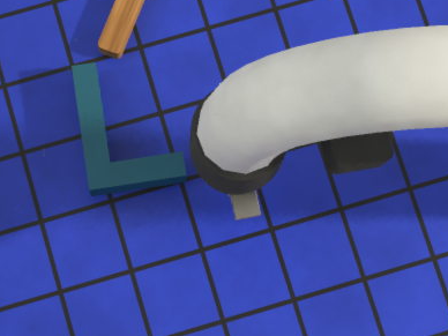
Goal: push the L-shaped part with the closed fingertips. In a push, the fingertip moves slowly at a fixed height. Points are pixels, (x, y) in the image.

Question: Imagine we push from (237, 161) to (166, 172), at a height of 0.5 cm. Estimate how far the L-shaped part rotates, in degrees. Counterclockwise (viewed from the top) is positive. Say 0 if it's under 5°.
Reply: -7
